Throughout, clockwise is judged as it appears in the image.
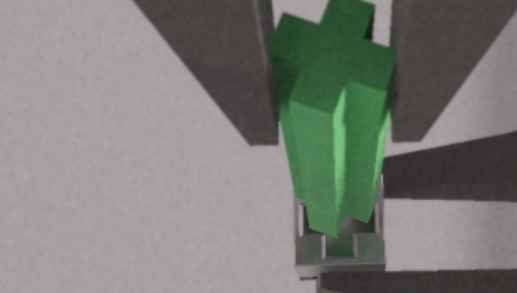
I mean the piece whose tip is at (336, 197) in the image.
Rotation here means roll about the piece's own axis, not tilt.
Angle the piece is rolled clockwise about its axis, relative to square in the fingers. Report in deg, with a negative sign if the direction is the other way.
21

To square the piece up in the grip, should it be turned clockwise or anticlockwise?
anticlockwise
